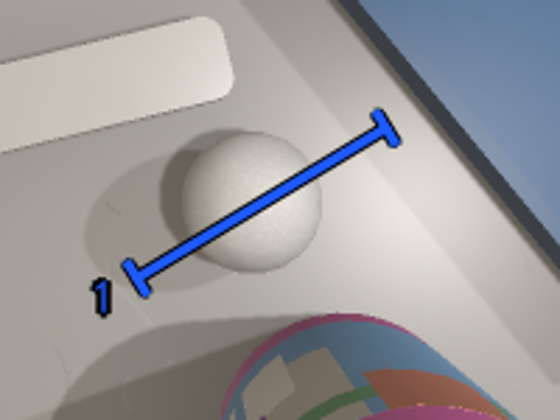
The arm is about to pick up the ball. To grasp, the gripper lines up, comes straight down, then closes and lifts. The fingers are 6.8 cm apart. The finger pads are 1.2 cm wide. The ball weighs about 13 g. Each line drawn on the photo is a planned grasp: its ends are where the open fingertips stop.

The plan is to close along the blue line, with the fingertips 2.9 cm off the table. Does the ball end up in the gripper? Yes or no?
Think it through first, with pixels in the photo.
Open fingertips: [136, 278] and [385, 128]
Way in: clear.
The fingers overlap it by 0.5 cm from their tips.
They meet a corner or a slope.
That's too steep for friction to hold.
Answer: No
